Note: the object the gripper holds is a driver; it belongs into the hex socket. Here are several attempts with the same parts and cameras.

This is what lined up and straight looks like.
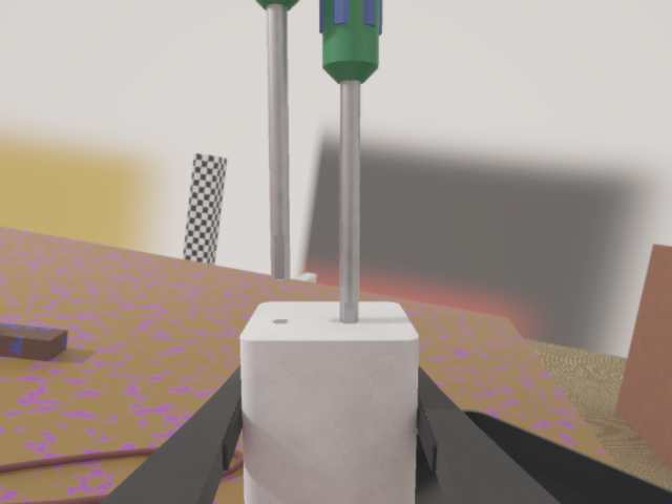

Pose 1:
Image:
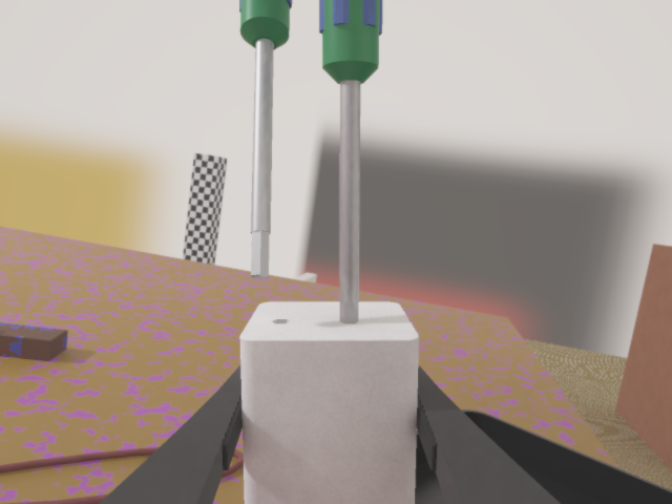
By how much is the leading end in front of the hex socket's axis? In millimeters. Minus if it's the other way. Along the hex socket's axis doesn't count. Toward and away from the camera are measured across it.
3
